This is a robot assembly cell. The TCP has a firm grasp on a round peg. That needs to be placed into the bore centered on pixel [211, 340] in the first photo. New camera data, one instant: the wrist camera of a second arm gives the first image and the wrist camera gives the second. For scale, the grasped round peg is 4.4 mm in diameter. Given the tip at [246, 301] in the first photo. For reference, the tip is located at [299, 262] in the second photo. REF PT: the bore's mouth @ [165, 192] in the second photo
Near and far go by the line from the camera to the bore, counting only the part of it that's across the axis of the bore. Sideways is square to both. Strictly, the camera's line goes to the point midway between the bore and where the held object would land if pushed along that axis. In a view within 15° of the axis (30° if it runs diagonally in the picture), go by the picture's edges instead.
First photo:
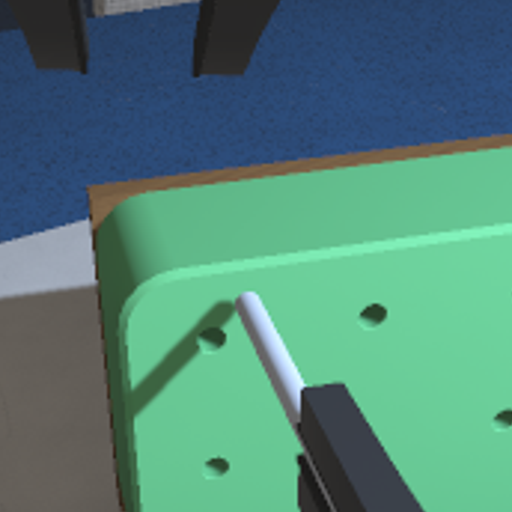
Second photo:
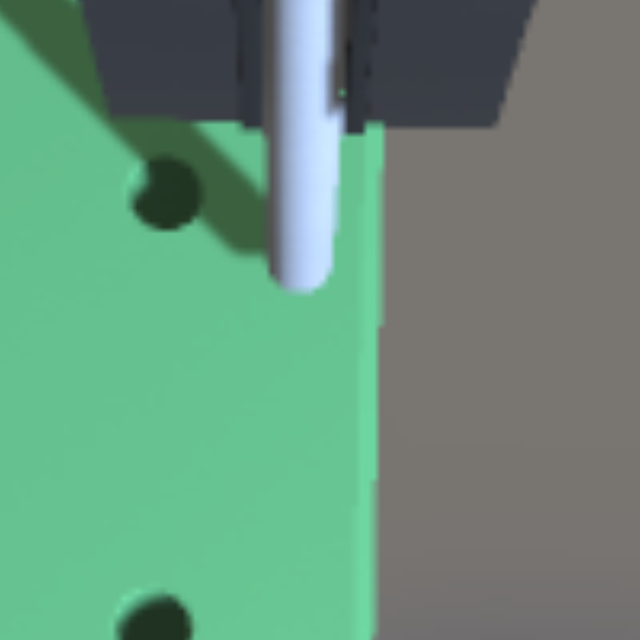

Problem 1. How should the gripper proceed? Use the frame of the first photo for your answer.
Move the round peg 8.3 mm left and 6.9 mm away from the camera. Then push it straight in.
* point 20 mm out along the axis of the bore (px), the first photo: [240, 409]
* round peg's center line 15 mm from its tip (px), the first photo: [270, 350]
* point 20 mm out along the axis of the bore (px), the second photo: [151, 96]
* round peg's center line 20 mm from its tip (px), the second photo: [301, 173]
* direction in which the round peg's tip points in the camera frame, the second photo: [-0.04, 0.10, 0.99]
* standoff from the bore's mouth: 3.2 mm
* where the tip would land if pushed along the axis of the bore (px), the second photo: [299, 275]
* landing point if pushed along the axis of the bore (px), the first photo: [241, 291]
